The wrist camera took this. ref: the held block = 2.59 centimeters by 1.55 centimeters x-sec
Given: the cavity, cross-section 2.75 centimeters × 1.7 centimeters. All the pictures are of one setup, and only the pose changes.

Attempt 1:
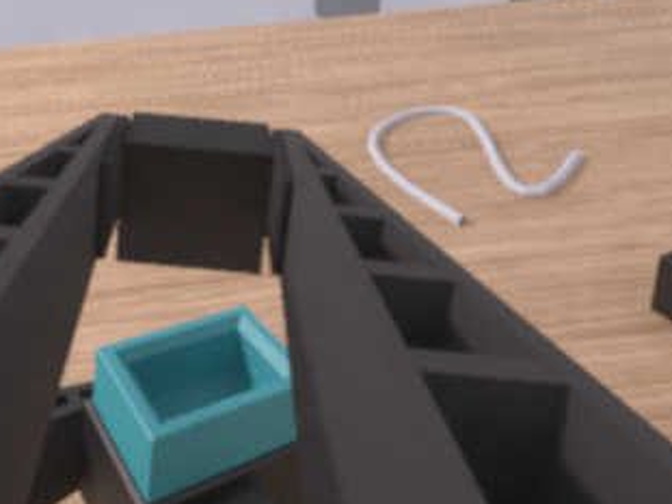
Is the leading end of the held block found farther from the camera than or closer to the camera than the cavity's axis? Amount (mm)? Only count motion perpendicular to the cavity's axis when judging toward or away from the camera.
3 mm closer

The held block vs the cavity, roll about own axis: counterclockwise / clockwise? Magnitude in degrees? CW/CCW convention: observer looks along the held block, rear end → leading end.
31.8 degrees clockwise

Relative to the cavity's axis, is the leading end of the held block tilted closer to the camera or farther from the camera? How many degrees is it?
0.0 degrees

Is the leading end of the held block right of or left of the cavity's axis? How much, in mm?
5 mm left

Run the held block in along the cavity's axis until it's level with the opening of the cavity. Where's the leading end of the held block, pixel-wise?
(179, 368)

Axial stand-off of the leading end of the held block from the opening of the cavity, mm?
27 mm

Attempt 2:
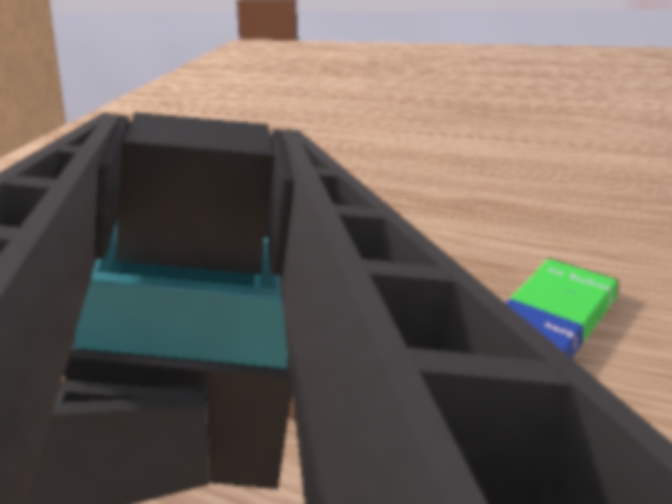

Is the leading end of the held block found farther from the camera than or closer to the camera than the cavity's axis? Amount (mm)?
0 mm

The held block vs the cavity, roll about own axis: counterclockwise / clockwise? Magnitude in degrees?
0.0 degrees

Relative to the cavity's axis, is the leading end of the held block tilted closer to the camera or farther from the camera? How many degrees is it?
0.0 degrees

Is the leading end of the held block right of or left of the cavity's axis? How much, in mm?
0 mm

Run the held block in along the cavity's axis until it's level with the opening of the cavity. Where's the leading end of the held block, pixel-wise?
(189, 248)

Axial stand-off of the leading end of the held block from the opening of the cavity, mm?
0 mm

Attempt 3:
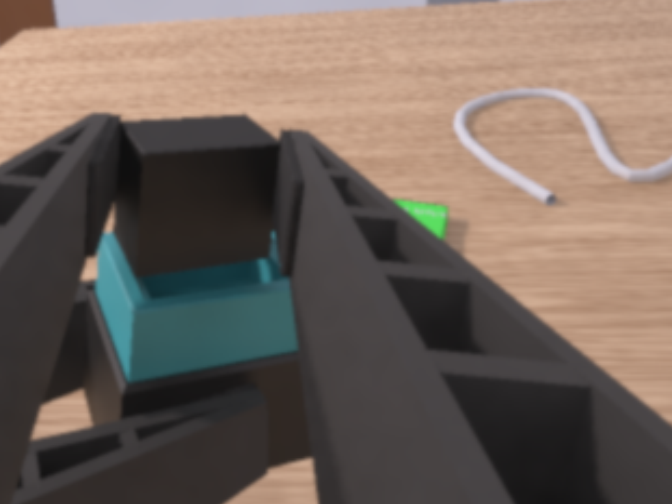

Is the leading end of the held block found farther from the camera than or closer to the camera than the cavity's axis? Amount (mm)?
1 mm closer

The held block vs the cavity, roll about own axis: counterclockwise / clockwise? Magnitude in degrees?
1.2 degrees counterclockwise

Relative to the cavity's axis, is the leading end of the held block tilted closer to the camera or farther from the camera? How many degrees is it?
0.0 degrees

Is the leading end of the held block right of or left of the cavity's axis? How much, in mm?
4 mm left

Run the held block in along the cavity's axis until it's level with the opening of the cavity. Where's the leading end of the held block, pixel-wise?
(188, 258)

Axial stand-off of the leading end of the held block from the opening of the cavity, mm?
3 mm

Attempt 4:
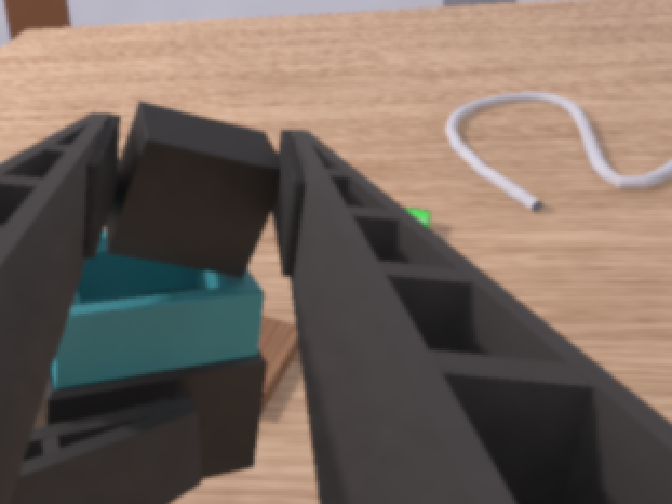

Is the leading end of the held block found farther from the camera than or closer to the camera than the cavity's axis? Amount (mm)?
1 mm farther

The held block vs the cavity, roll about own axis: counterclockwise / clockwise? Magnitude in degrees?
8.4 degrees clockwise

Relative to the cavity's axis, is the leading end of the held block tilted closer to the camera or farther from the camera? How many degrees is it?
3.5 degrees farther

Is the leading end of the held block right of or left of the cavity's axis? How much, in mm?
4 mm right

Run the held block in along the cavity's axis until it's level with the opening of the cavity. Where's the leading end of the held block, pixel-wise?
(169, 259)

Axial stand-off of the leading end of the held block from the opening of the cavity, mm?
4 mm
